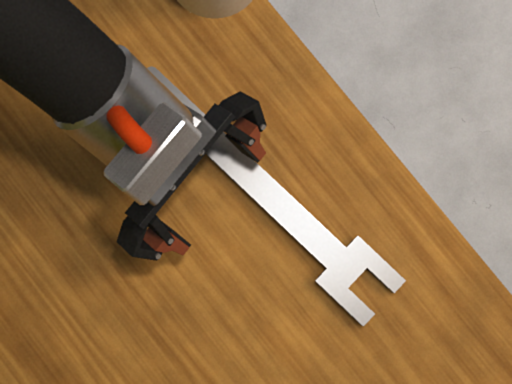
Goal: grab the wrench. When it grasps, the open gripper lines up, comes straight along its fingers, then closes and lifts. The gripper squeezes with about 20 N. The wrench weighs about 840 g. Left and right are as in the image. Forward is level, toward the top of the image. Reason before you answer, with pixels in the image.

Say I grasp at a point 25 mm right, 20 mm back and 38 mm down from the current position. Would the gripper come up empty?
Open fingertips: (217, 264) and (278, 187)
Their height above the table: 6 mm
Way in: a finger hits the wrench at (261, 167).
Answer: Yes.
